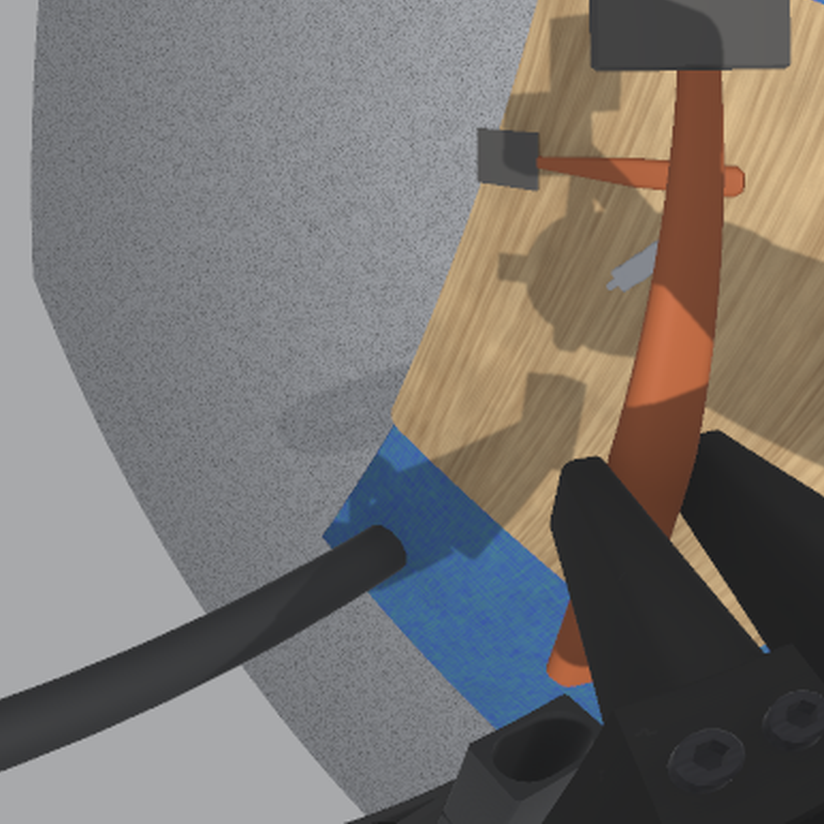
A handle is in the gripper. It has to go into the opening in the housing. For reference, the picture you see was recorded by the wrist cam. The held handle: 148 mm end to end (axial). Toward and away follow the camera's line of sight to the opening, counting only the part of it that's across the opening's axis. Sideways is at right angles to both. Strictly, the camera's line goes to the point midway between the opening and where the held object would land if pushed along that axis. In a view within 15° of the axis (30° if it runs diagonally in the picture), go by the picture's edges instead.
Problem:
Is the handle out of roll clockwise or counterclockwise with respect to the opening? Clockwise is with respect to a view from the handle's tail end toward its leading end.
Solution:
clockwise
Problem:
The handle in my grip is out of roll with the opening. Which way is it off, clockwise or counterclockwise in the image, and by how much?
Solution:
Clockwise, by 23.4°.
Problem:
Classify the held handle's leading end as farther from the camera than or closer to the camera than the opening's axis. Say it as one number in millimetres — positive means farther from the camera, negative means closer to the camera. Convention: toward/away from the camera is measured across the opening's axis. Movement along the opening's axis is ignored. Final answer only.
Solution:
+9.2
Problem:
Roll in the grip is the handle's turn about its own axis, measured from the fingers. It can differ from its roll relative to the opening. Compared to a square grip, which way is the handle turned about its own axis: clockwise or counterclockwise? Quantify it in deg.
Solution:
0.0 degrees
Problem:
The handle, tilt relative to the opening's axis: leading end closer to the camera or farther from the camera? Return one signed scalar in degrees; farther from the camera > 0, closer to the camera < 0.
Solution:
0.0
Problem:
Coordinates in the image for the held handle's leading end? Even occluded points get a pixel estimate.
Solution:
(578, 675)
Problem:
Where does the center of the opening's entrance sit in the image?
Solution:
(544, 745)
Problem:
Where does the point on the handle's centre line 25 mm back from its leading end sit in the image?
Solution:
(611, 592)
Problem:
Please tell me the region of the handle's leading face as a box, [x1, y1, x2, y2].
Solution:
[556, 665, 599, 686]
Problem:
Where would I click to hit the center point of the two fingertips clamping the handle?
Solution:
(637, 478)
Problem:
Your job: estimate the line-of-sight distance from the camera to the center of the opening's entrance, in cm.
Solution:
14.3 cm
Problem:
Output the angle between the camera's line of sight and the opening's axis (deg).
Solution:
30.9
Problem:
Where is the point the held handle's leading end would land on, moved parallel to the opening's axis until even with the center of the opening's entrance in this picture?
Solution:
(561, 712)
